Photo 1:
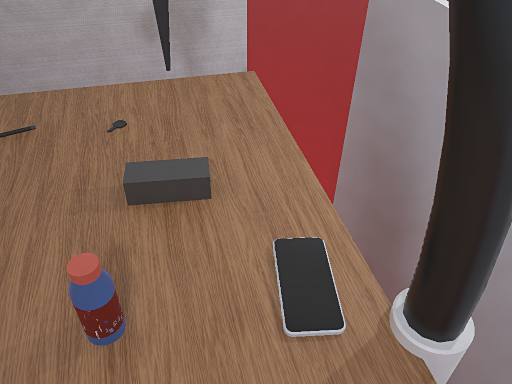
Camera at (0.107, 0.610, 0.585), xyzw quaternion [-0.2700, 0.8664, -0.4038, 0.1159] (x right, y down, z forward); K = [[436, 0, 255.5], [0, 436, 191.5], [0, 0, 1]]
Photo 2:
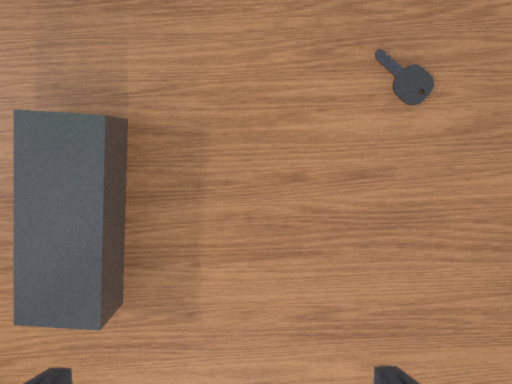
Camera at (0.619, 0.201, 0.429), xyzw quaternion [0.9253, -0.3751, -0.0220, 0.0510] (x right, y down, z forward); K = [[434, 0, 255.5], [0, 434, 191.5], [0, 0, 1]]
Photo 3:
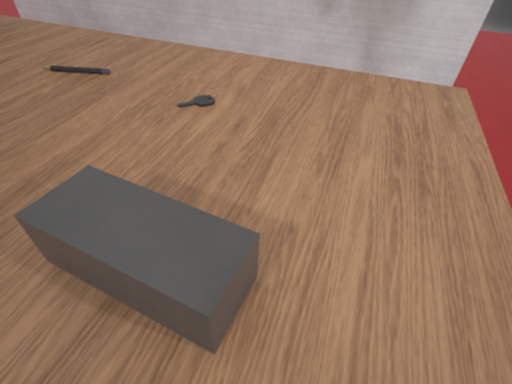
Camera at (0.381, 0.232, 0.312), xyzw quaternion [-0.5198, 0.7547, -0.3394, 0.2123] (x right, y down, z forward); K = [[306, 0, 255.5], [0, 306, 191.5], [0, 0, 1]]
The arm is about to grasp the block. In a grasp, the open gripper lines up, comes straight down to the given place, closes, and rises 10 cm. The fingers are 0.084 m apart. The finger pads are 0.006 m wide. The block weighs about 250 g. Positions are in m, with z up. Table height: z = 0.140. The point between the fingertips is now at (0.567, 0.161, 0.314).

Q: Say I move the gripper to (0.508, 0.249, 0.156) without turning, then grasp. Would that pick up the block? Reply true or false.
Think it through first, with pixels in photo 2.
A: Open fingertips: (13, 212) and (145, 211)
Their height above the table: 0.016 m
Way in: clear.
The fingers overlap it by 0.028 m from their tips.
Width at the pads: 0.051 m
Once gripped, the pads press on it head-on.
Weight: about 250 g
Center of mass: (73, 216), 0.002 m horizontally from the middle of where it's gripped
The pads can hold that.
Answer: true

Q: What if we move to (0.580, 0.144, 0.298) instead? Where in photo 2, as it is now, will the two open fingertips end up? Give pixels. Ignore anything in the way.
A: (161, 360) and (427, 359)

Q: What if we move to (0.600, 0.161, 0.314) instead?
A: (155, 298) and (462, 296)

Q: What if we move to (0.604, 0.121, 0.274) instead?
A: (265, 330) and (491, 329)

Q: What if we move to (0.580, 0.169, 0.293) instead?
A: (110, 302) and (371, 300)

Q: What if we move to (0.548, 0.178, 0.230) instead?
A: (94, 284) and (272, 283)
